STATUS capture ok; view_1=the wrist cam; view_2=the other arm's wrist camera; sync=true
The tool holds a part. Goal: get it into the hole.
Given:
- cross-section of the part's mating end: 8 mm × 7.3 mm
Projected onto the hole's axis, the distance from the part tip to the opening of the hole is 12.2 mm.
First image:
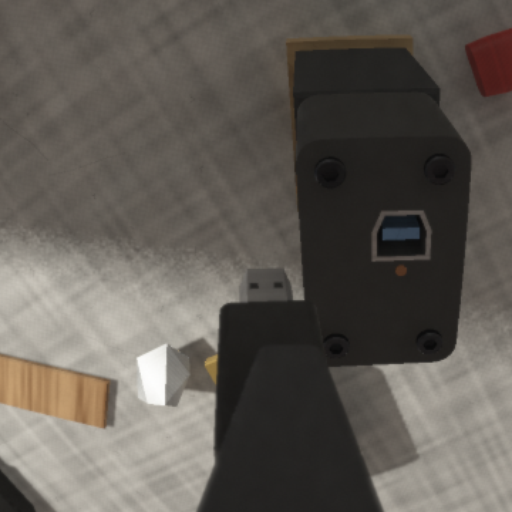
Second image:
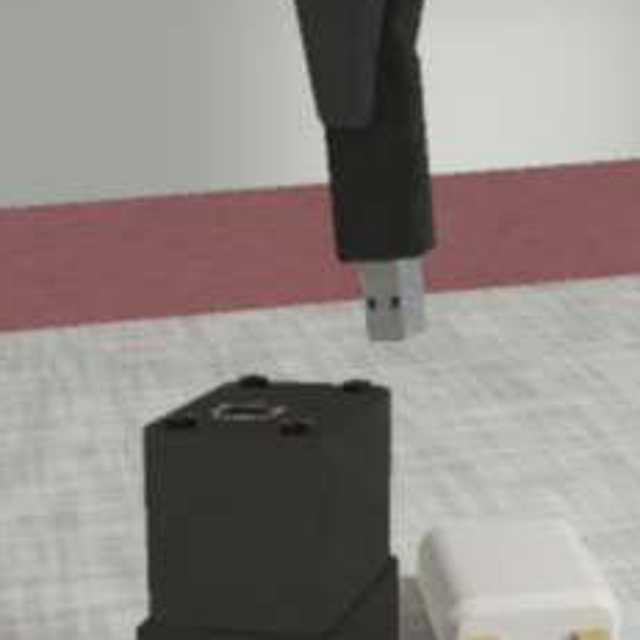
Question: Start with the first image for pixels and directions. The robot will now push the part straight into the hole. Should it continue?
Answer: Not yet. Swing the part's rear end 5° to the left and 2° further from the camera, pivoting on its tip. Turn it 4° anticlockwise, as seen from its rear end. Shift the part 23 mm to the right and 1 mm nearer to the camera. Then guide it straight in.
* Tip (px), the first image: [265, 288]
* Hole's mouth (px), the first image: [401, 235]
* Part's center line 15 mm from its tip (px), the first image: [269, 341]
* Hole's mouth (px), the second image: [245, 412]
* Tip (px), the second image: [394, 336]
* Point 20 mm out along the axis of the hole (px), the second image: [243, 281]
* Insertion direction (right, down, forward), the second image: [0.00, 0.97, 0.26]
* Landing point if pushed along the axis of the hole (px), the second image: [393, 417]
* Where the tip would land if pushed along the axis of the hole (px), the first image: [268, 251]
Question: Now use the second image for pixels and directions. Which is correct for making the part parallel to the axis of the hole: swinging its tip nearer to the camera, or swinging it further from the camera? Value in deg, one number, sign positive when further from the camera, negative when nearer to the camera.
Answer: -1
